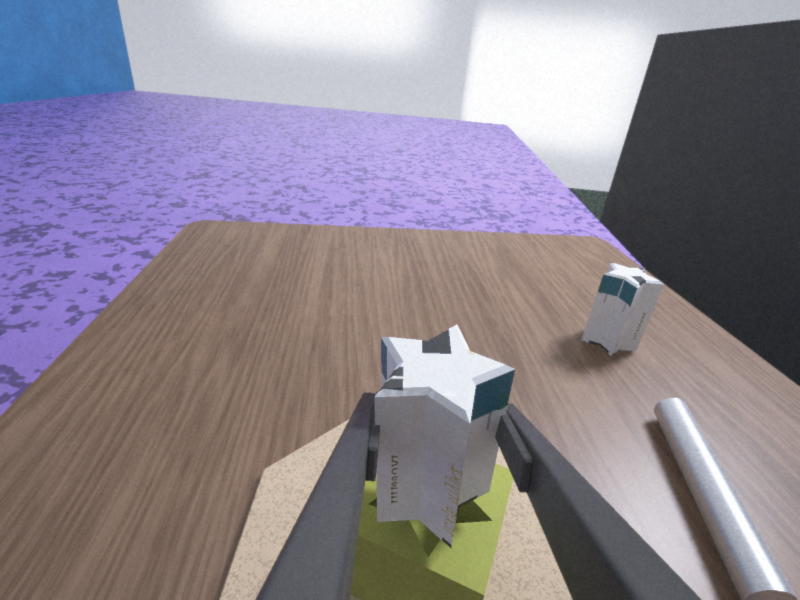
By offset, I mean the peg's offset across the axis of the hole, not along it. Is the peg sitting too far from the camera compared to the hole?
No

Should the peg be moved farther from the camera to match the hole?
Yes

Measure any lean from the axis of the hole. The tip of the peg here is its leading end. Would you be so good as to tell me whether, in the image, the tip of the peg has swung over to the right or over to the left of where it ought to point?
It has swung 2.6° over to the right.

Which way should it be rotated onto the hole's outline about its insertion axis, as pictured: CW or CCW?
CW

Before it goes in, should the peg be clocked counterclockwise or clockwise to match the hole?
clockwise

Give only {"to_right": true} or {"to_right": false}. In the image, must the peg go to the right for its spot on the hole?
{"to_right": true}

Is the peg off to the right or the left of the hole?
It's off to the left.

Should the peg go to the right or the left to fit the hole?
It should go to the right.

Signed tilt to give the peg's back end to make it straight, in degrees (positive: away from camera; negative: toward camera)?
+4.7°

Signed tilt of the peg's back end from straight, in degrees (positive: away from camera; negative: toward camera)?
-4.7°

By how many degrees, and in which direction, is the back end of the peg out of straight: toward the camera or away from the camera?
4.7°, toward the camera
